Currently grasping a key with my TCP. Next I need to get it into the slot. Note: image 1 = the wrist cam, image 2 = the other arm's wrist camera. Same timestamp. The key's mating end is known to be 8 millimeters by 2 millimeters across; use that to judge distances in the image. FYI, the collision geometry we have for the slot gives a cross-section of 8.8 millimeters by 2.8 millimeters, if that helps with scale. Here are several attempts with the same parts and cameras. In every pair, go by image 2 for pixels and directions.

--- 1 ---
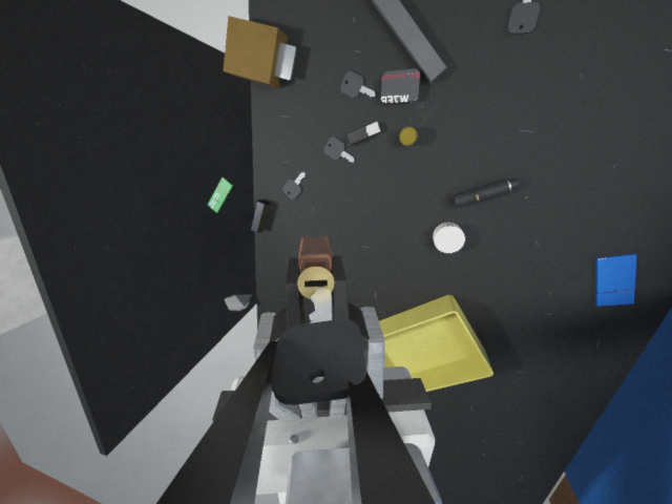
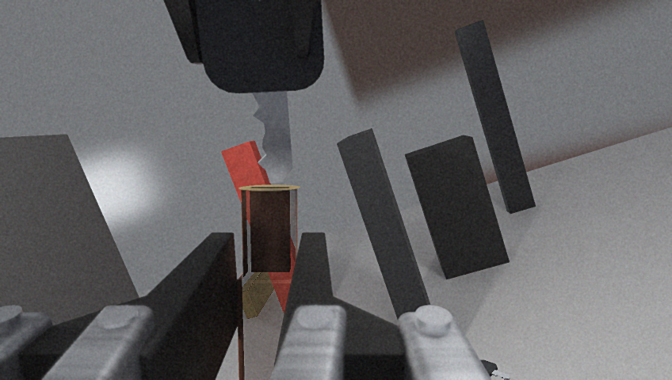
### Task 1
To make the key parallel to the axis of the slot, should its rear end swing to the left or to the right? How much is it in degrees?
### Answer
4° right
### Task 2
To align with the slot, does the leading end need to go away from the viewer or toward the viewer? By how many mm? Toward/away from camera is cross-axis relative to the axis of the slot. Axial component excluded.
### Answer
2.5 mm away
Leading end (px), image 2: x=275, y=182
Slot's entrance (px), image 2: x=269, y=187

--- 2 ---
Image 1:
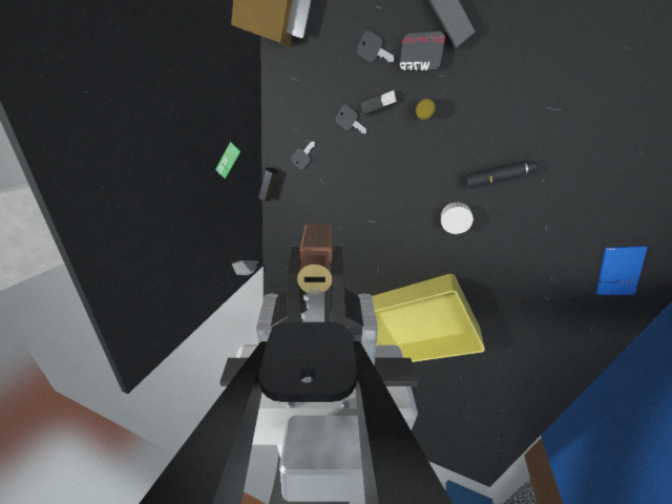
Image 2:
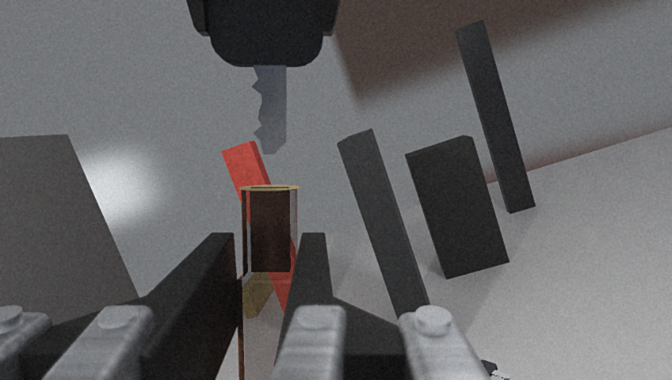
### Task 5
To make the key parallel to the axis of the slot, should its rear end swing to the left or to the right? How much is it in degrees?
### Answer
0°
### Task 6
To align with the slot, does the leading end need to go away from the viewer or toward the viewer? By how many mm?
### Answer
0.0 mm
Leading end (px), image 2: x=269, y=154
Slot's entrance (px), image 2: x=269, y=187
